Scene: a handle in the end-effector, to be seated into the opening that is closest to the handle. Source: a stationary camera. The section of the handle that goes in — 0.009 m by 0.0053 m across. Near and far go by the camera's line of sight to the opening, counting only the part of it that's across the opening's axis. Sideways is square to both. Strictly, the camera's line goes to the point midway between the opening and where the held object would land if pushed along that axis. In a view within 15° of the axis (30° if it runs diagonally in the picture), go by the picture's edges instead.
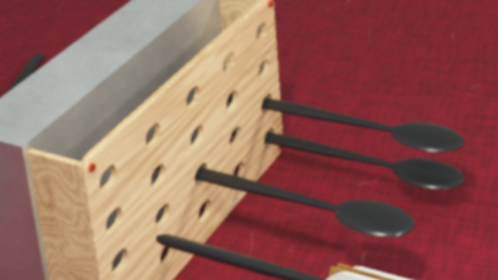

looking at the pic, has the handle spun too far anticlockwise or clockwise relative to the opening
clockwise

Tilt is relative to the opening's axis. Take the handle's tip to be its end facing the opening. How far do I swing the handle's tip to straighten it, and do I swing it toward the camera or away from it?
2°, toward the camera

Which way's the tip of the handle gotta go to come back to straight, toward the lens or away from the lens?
Toward

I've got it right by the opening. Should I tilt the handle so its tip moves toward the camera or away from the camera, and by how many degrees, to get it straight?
Tip toward the camera, 2°

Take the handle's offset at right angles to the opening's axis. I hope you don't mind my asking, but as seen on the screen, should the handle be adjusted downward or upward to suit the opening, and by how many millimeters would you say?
Upward, 2.0 mm

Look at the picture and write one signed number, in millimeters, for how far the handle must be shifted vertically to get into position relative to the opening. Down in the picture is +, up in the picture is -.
-2.0 mm
